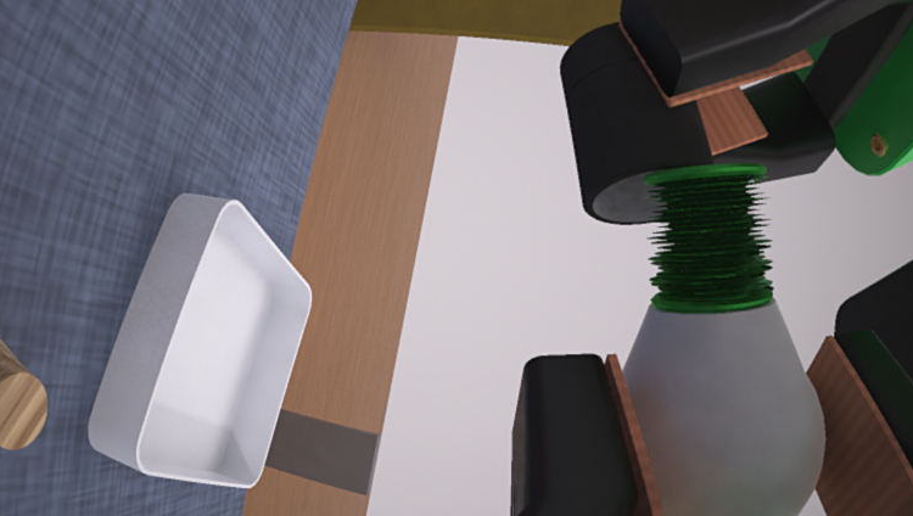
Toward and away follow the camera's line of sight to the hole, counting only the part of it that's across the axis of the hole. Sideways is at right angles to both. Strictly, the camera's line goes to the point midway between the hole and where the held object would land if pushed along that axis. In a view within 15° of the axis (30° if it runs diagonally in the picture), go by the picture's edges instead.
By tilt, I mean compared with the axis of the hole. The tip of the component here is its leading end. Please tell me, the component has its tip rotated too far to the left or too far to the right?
Too far to the right.
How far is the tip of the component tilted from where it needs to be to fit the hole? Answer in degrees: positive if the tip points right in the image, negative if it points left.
+7.9°
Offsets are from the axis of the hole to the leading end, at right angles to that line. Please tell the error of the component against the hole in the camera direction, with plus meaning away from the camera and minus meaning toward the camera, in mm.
-12.5 mm
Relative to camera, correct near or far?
Far
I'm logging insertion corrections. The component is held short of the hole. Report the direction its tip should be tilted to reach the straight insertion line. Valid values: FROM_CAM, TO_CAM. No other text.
FROM_CAM
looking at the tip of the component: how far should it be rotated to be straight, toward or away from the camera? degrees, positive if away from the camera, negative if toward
+21.0°
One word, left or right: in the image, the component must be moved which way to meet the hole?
left
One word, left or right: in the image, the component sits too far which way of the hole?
right
